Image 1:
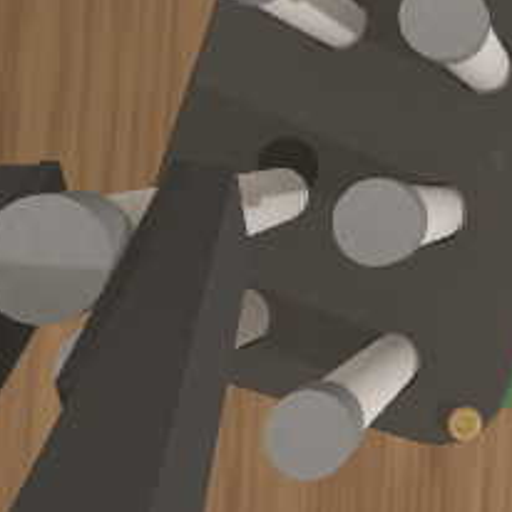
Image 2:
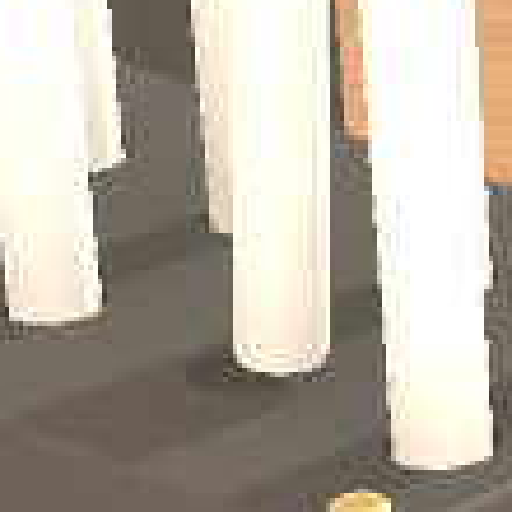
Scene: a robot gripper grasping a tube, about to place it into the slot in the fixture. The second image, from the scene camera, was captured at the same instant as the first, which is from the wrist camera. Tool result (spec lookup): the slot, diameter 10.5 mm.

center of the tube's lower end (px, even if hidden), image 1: (282, 194)
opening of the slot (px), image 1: (287, 167)
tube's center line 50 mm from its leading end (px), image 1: (208, 214)
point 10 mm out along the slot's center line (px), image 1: (272, 166)
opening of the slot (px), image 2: (241, 370)
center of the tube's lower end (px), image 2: (281, 357)
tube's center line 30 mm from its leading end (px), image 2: (279, 46)
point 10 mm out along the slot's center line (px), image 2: (232, 271)
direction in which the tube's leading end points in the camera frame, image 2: [0.01, 0.90, 0.44]
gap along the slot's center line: 2.1 mm
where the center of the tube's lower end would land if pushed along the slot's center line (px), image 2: (283, 378)
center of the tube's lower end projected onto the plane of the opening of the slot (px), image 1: (285, 194)
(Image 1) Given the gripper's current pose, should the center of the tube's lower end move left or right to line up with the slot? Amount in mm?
right, 0.2 mm
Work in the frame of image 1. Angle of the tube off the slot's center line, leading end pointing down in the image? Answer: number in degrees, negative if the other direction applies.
-3
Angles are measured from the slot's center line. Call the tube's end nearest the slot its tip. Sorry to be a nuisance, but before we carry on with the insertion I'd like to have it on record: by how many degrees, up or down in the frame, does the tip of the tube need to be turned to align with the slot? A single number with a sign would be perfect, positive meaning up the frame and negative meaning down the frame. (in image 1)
-3°
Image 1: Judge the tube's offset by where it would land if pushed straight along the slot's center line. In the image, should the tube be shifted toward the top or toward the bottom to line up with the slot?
Toward the top
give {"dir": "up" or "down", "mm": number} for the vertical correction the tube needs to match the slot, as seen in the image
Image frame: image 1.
{"dir": "up", "mm": 4.6}
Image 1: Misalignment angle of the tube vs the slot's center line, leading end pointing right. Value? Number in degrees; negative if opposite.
-4
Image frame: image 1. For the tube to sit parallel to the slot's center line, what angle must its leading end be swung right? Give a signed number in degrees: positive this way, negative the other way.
4
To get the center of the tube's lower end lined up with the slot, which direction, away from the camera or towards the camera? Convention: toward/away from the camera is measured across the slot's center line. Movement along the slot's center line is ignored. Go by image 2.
away
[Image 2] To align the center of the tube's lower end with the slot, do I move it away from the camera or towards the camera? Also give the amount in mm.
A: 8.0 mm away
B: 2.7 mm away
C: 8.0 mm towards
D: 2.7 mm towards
B
